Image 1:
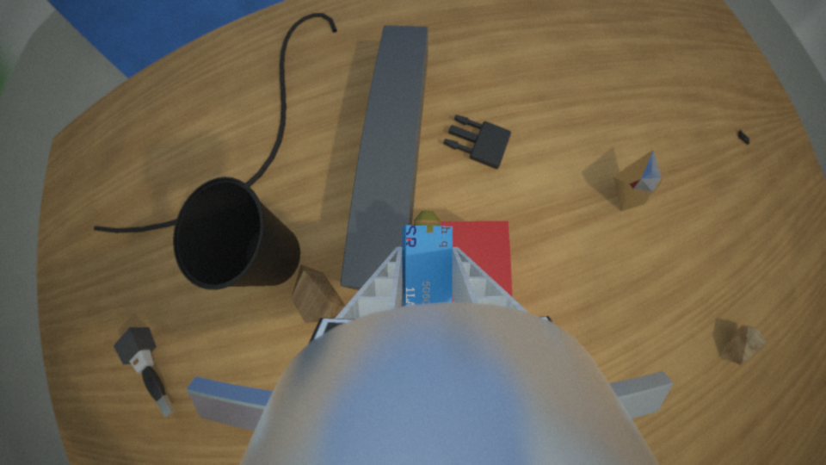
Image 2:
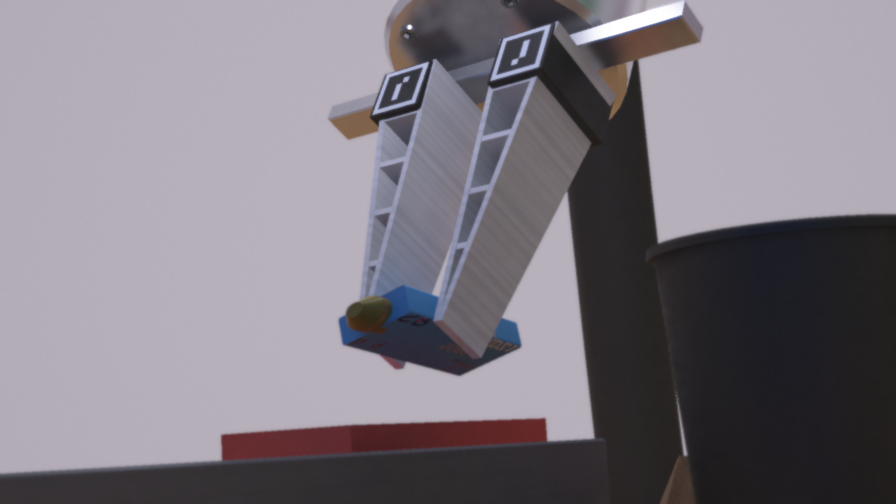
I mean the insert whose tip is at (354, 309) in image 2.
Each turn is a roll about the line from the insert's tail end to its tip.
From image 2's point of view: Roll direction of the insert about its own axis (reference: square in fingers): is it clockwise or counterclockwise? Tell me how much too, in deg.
counterclockwise, 15.1°
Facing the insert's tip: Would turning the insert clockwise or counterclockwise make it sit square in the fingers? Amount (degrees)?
clockwise, 15.1°
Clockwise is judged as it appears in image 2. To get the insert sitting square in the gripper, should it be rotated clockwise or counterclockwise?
clockwise
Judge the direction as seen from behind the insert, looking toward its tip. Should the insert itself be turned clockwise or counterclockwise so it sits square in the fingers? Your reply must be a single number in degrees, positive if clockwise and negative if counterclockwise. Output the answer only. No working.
-15.1
